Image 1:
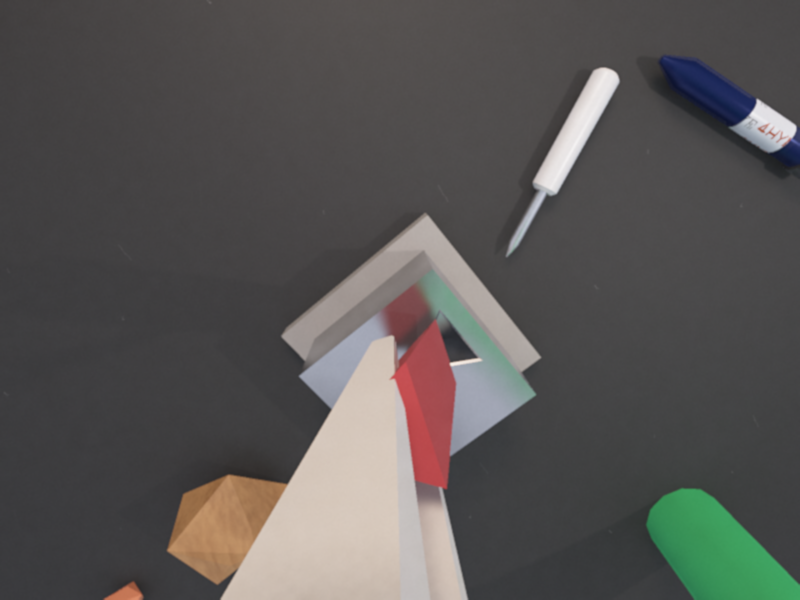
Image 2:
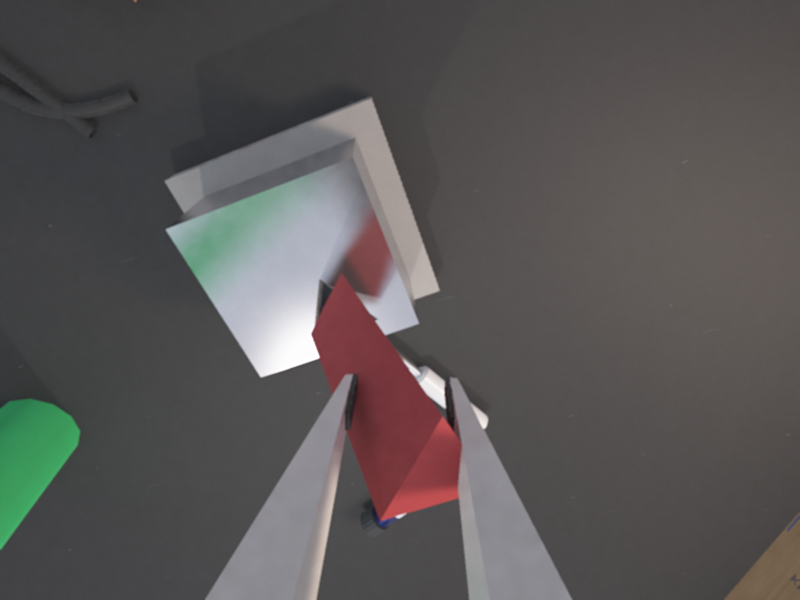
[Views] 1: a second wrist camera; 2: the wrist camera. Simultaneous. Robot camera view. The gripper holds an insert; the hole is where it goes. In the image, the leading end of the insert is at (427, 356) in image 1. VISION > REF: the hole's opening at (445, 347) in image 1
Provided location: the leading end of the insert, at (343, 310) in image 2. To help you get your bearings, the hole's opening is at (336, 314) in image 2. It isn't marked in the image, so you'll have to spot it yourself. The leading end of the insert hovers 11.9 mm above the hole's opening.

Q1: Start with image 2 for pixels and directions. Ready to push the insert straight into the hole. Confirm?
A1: No. Swing the insert's rear end 15° to the left and 8° away from the viewer, pivoting on its leading end. Roll it 21° anticlockwise, as seen from its rear end. Shift the insert 3 mm to the left and 9 mm away from the viewer. Then guide it straight in.
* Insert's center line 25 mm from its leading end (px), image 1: (422, 368)
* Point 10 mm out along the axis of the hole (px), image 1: (448, 356)
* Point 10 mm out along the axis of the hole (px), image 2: (335, 325)
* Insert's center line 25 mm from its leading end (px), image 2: (359, 337)
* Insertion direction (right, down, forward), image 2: [-0.07, -0.47, 0.88]
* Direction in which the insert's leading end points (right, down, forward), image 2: [-0.33, -0.37, 0.87]
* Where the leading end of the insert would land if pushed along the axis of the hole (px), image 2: (344, 297)
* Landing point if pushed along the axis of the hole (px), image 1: (425, 346)
